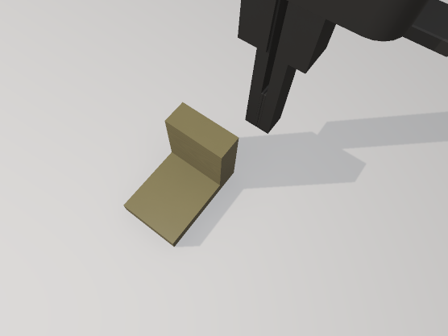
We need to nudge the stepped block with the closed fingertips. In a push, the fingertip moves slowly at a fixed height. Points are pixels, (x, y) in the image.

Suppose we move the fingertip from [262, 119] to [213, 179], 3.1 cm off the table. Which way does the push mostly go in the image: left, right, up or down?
down

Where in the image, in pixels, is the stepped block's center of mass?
[191, 166]

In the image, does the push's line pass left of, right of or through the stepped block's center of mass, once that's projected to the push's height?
Right of it

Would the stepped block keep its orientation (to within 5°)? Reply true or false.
false
